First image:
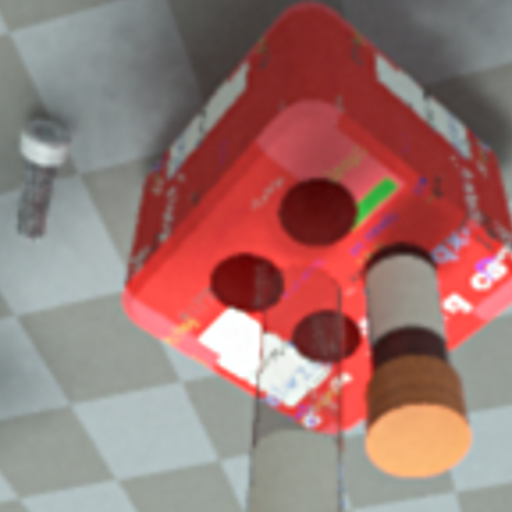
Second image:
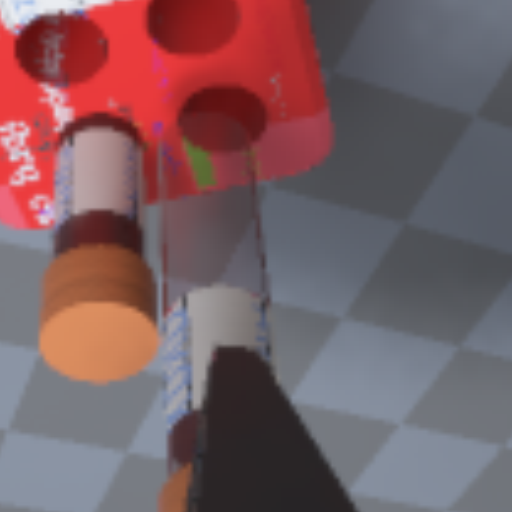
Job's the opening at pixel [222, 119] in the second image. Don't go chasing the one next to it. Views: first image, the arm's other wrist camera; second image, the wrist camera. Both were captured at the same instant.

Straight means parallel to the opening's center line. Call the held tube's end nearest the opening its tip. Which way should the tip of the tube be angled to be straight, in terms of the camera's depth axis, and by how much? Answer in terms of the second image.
Toward the camera, 2°
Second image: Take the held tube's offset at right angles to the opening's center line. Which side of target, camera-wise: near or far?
Near.
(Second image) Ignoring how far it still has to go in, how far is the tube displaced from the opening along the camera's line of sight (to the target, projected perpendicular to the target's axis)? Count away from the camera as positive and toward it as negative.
-6.2 mm
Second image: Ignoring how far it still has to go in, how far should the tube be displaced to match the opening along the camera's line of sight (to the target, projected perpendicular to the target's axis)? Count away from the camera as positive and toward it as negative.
+6.2 mm
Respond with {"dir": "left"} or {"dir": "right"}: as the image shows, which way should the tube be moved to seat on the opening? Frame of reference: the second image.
{"dir": "right"}
